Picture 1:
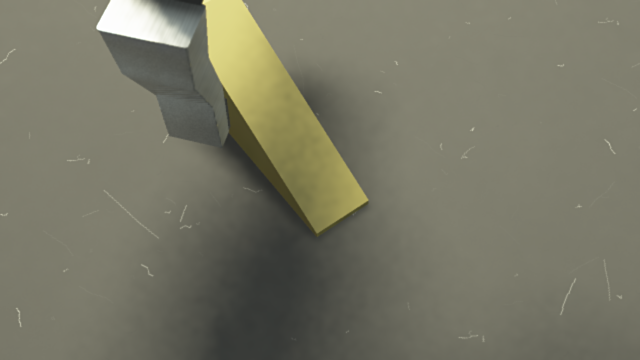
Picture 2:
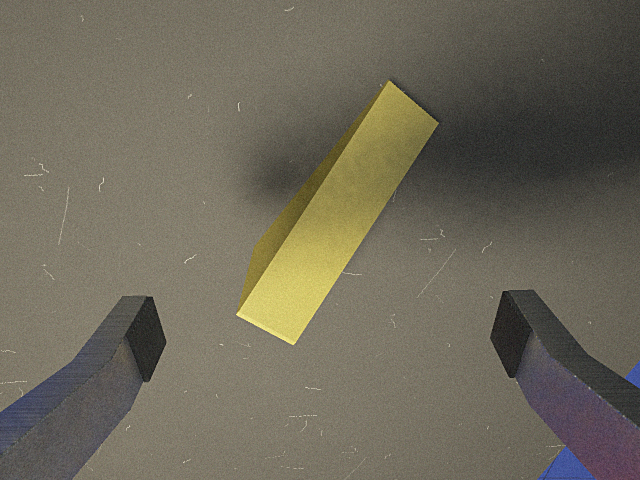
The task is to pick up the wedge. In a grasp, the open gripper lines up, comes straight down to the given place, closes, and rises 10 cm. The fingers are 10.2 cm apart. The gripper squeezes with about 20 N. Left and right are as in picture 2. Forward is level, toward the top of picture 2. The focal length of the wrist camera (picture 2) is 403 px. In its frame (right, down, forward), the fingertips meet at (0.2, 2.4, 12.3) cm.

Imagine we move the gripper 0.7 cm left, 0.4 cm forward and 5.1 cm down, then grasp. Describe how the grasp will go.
It slips out of the fingers as they lift.

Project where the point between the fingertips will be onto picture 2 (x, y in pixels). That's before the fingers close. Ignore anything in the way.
(307, 223)

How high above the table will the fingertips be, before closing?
2.2 cm

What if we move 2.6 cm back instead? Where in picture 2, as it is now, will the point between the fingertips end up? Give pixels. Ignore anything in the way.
(326, 375)

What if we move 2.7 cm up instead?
(328, 393)
